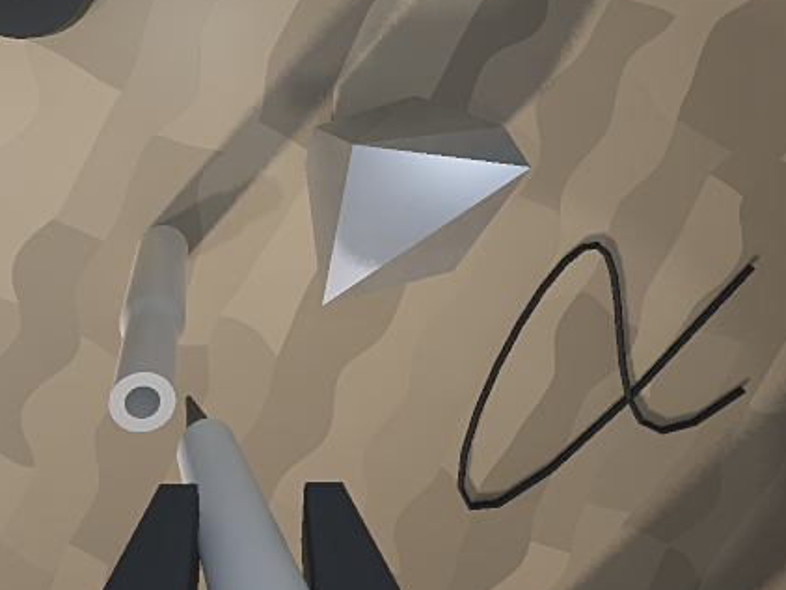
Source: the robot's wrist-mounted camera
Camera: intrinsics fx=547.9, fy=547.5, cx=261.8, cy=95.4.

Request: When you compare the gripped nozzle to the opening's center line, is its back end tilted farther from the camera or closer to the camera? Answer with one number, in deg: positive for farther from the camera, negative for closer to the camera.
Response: -19

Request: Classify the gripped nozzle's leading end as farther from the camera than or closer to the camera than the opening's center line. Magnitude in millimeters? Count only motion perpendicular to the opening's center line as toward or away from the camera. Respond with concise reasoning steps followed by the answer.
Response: Leading end at (188, 398), opening at (142, 402)
Gap along the axis ≈ 8.7 mm
Pushed straight in, it lands at (188, 371)
Its miss has a component of 31.0 px closer to the camera
Scale that way ≈ 4.19 px/mm
Offset = 31.0 / 4.19 = 7.4 mm
Final answer: Closer, 7.4 mm
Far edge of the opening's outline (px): (141, 418)
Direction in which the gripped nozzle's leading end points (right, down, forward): [-0.25, 0.18, 0.95]
